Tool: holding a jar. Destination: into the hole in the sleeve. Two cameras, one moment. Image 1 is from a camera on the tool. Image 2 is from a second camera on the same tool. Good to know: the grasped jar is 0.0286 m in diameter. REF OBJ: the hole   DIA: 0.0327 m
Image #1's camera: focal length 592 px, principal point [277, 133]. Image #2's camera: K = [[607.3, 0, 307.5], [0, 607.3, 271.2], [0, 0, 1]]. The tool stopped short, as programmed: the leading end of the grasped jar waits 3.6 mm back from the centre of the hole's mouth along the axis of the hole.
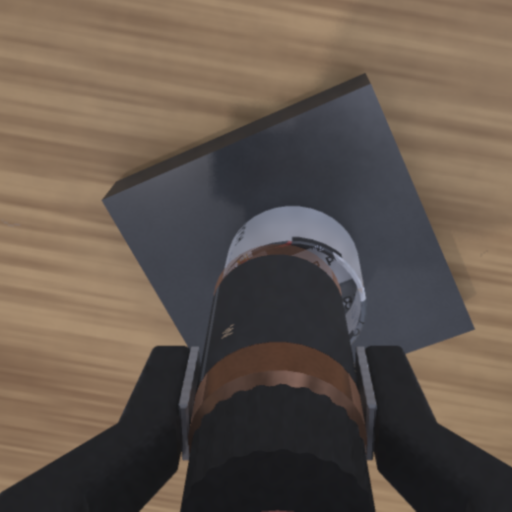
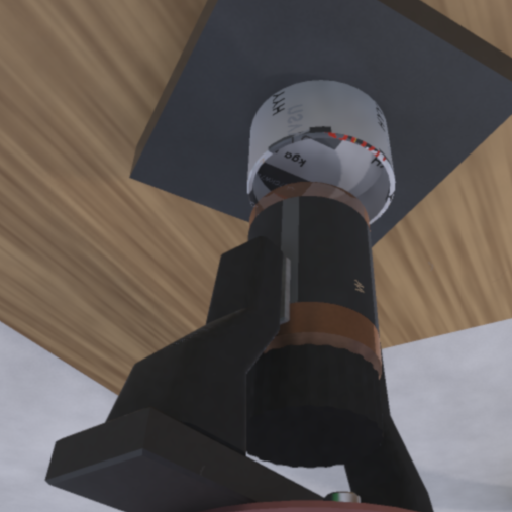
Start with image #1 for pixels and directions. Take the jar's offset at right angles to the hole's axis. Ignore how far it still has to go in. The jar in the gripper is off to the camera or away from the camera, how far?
To the camera, 5.6 mm.

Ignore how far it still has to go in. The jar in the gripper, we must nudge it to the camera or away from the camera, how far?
Away from the camera, 5.6 mm.

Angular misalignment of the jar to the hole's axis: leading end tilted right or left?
left

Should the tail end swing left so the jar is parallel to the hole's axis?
yes

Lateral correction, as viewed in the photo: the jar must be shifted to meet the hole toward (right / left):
Right
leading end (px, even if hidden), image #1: [277, 296]
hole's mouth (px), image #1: [291, 308]
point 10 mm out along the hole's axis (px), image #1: [291, 335]
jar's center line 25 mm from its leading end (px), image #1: [277, 372]
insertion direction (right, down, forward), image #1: [0.04, -0.30, 0.95]
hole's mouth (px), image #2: [321, 192]
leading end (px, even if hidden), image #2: [309, 220]
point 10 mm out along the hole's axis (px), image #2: [322, 223]
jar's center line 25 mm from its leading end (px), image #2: [309, 303]
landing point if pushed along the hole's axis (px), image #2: [308, 209]
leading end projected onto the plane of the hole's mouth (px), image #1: [278, 287]
